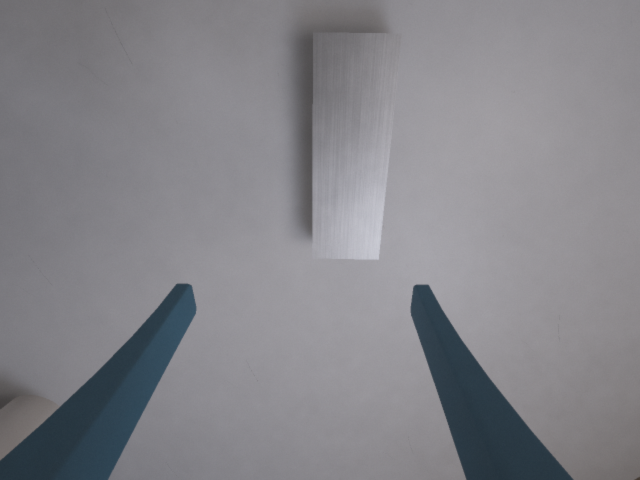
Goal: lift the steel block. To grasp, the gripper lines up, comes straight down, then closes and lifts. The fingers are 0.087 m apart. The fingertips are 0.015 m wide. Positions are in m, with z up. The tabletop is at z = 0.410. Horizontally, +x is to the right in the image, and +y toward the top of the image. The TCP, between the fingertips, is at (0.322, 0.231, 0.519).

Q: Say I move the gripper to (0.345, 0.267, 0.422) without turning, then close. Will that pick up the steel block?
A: Yes.

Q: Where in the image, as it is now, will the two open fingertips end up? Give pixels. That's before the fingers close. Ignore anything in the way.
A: (278, 156) and (420, 155)

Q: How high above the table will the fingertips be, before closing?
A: 0.012 m

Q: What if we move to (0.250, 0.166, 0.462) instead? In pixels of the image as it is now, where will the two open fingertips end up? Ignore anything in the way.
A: (132, 325) and (266, 326)
